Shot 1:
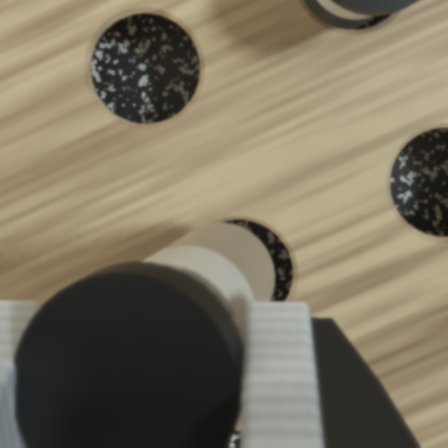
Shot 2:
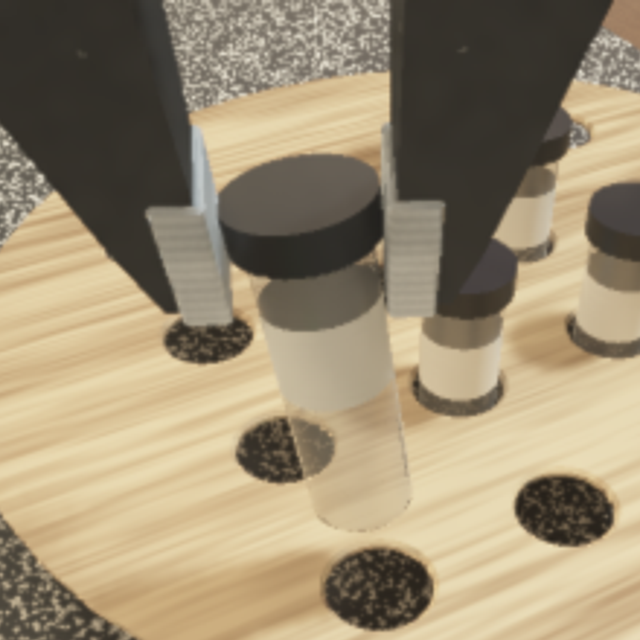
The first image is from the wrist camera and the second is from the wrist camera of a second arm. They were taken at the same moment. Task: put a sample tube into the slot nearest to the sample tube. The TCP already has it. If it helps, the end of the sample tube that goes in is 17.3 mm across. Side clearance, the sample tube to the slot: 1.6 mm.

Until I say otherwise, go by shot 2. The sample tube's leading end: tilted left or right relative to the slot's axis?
right
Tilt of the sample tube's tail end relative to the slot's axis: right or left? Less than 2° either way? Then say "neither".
left
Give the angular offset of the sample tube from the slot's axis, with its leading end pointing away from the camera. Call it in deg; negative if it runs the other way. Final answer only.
-4
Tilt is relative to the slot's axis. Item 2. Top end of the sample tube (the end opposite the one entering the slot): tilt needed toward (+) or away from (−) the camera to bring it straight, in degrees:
4°
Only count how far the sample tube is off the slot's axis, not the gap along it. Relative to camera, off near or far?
Far
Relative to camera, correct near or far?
Near
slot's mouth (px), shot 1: [238, 274]
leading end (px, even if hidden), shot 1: [222, 275]
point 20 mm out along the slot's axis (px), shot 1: [233, 309]
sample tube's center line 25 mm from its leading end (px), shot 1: [187, 315]
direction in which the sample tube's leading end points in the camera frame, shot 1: [0.14, 0.01, 0.99]
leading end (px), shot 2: [363, 500]
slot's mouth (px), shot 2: [379, 583]
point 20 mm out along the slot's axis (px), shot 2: [376, 507]
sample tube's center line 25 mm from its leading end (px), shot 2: [335, 372]
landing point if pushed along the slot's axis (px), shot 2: [367, 565]
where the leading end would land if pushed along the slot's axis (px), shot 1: [227, 250]
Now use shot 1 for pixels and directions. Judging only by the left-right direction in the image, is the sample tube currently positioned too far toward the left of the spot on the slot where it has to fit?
Yes
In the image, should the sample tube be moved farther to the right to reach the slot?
Yes
